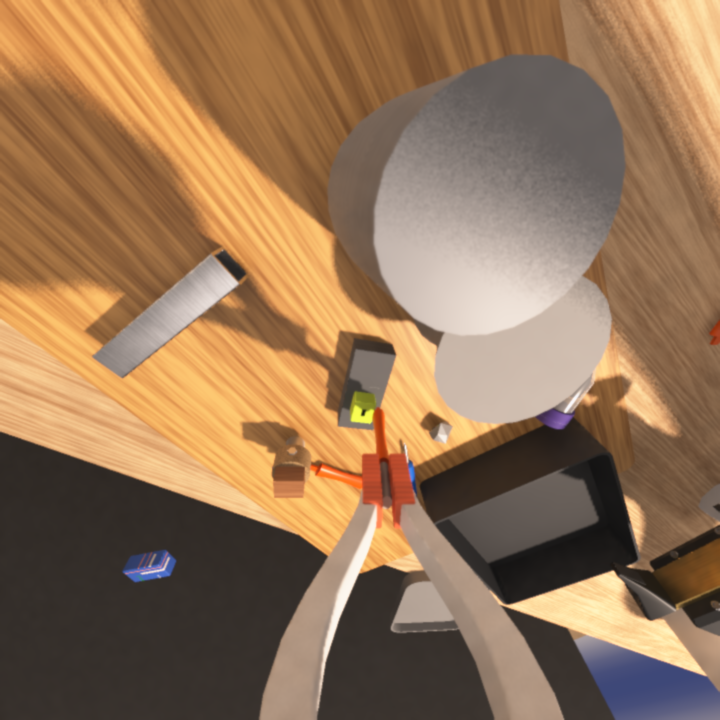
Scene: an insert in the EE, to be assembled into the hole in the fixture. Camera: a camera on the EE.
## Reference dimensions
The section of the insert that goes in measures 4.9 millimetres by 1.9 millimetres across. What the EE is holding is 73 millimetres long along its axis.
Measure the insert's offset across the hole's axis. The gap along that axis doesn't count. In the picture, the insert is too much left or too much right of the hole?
Too much right
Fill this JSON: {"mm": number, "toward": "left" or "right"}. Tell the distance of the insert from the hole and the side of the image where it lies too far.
{"mm": 10, "toward": "right"}
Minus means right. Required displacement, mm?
10 mm
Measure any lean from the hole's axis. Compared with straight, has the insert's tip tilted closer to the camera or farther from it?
Farther from the camera.
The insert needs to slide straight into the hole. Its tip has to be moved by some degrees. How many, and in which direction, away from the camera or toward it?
7 degrees, toward the camera.
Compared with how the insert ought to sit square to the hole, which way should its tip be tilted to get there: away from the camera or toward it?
Toward it
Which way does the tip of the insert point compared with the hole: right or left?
Right
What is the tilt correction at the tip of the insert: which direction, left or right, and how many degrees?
Left, 3°
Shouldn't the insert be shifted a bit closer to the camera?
No
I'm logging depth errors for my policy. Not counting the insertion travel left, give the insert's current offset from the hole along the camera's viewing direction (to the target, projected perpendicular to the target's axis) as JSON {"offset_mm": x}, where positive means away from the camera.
{"offset_mm": -2}
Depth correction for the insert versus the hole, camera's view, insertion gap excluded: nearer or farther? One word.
farther
